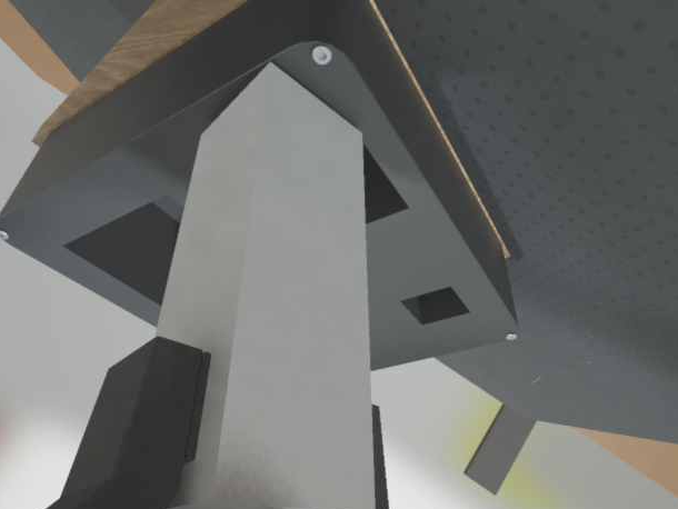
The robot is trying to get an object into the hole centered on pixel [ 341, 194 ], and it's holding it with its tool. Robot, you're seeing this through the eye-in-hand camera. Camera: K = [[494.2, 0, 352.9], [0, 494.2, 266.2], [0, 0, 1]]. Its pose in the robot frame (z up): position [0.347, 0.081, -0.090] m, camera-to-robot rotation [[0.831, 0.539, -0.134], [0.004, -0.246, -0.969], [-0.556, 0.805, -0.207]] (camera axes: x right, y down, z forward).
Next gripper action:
Tilt the object's back end 3° to the left and 3° nearer to the camera, pivoting on its tip. Turn it 15° clockwise, as seen from its back end. Shift the object 21 mm to the right and 25 mm further from the camera. Then push it straight in.

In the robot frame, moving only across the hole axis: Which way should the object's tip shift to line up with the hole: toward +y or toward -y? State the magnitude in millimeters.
26 mm -y

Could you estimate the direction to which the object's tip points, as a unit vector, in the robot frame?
[-0.53, -0.33, -0.78]

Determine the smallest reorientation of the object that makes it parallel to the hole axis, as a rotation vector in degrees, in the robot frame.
[-2, -2, 2]

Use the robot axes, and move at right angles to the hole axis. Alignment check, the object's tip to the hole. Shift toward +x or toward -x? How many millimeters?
20 mm +x
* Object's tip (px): (281, 134)
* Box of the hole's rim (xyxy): [269, 138, 409, 238]
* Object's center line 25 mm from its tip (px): (275, 198)
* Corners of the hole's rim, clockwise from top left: (269, 179), (360, 138), (409, 208), (326, 238)
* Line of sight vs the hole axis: 45°
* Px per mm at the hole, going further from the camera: 2.1
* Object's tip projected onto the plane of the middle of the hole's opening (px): (283, 126)
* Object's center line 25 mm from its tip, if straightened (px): (271, 194)
